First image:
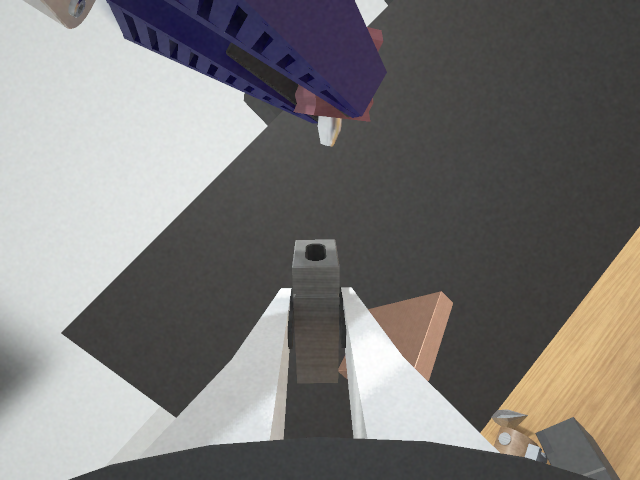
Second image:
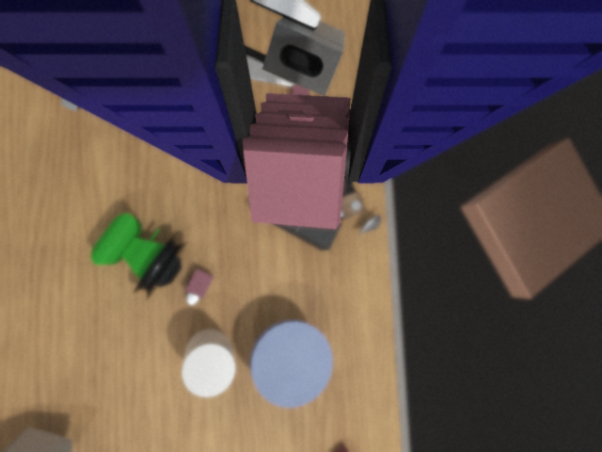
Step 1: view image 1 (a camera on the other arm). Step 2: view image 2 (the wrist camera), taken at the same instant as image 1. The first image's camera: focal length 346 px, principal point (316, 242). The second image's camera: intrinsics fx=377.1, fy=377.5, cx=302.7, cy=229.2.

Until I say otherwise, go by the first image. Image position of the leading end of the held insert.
(326, 144)
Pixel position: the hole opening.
(315, 251)
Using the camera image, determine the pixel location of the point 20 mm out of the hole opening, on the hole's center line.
(314, 185)
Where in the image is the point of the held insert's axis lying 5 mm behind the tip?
(329, 126)
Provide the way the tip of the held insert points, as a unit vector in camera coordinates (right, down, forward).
[-0.11, 0.93, 0.36]
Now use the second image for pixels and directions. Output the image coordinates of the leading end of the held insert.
(311, 117)
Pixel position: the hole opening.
(301, 61)
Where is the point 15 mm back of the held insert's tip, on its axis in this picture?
(302, 151)
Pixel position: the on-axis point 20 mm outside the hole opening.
(292, 77)
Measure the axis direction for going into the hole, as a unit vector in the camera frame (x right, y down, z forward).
[0.10, -0.56, 0.82]
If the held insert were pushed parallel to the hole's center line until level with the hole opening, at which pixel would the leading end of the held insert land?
(320, 84)
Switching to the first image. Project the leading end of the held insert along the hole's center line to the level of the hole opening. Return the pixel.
(327, 242)
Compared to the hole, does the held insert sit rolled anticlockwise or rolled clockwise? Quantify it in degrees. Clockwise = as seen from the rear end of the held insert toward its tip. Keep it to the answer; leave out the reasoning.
20 deg anticlockwise
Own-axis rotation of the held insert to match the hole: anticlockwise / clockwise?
Clockwise
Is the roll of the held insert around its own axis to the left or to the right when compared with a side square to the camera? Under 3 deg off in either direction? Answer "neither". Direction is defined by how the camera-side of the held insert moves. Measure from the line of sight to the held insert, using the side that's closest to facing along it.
Right
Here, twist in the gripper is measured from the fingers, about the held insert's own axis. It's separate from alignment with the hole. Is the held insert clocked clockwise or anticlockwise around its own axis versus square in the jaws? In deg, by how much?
0 deg
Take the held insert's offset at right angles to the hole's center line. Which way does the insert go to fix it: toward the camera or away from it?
Toward the camera, 7.3 mm.
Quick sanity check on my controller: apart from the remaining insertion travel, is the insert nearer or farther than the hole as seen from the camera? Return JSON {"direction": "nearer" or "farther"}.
{"direction": "farther"}
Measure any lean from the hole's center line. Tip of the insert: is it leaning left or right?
Left.
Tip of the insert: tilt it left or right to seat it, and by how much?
Right by 7°
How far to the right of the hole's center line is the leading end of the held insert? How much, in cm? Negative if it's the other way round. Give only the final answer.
+0.36
